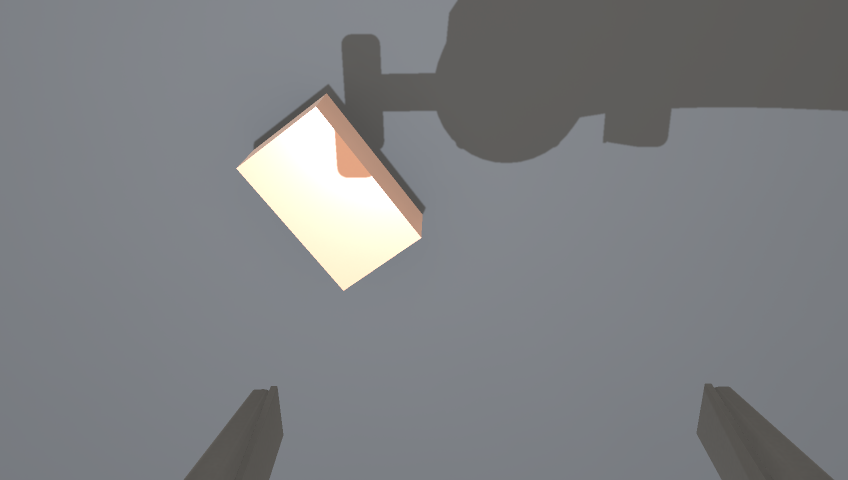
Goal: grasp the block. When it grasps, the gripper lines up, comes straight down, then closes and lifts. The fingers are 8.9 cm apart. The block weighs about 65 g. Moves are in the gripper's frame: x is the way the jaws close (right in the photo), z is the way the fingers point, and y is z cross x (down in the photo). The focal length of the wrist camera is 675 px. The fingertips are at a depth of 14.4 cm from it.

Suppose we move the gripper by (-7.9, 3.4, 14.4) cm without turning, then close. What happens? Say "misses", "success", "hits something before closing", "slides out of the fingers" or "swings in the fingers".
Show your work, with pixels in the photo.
Open fingertips: (177, 268) and (382, 266)
Their height above the table: 1.7 cm
Way in: a finger hits the block at (382, 262).
Answer: hits something before closing
